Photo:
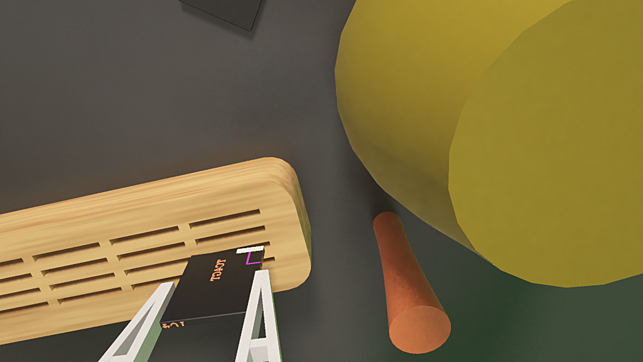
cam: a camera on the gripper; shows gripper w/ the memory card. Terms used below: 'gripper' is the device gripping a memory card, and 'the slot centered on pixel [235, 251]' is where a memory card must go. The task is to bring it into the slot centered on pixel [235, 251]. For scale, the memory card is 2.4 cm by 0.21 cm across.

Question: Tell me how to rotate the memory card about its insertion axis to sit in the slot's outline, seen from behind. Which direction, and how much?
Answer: Counterclockwise, 4 degrees

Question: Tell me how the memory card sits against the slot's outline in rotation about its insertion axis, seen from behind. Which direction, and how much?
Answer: Clockwise, 4 degrees

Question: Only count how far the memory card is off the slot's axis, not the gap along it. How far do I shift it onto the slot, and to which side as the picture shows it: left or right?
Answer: 2.2 mm to the right

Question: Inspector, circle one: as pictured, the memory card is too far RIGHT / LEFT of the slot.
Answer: Left

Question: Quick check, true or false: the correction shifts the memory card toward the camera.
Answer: False

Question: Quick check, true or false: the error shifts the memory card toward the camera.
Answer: True
